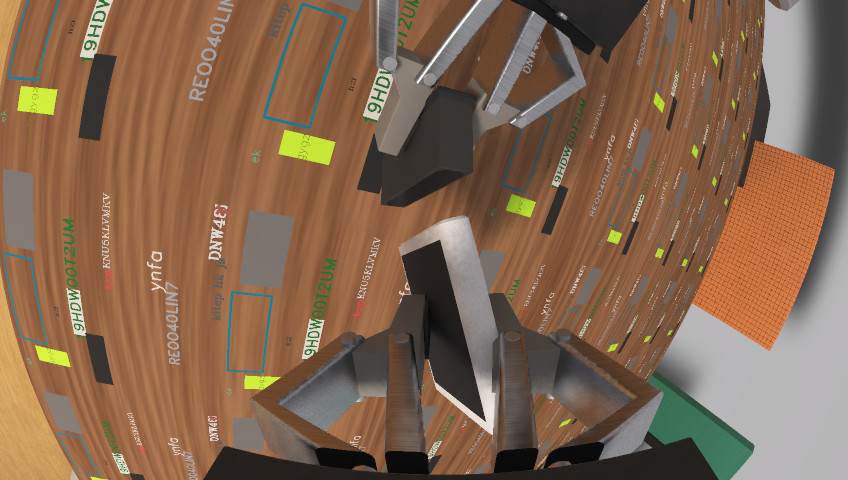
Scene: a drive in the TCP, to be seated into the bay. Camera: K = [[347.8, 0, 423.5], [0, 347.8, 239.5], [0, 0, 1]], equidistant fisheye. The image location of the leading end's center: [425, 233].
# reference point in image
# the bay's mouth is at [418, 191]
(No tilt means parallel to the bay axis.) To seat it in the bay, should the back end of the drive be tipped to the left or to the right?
left
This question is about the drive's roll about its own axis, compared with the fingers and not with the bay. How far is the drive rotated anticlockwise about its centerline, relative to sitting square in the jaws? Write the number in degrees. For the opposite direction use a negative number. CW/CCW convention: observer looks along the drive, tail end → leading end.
-20
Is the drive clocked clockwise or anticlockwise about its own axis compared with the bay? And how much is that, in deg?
7° anticlockwise
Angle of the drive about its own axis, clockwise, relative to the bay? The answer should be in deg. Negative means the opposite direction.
-7
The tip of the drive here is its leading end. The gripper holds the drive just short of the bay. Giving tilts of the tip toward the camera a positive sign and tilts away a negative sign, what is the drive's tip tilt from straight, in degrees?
+3°
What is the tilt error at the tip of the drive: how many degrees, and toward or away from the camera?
3° toward the camera
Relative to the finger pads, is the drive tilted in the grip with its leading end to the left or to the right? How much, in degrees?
14° left
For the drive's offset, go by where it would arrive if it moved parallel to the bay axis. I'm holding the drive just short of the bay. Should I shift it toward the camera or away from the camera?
I should shift it away from the camera.
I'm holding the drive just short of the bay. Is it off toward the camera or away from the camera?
It's off toward the camera.
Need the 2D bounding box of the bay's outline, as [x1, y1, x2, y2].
[386, 170, 461, 206]
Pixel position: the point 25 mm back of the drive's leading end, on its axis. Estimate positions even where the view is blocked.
[443, 299]
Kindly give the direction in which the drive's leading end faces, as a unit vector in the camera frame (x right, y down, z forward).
[-0.25, -0.97, 0.06]
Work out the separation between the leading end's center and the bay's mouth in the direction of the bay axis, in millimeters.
19
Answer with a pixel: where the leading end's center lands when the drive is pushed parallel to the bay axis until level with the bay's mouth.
[427, 183]
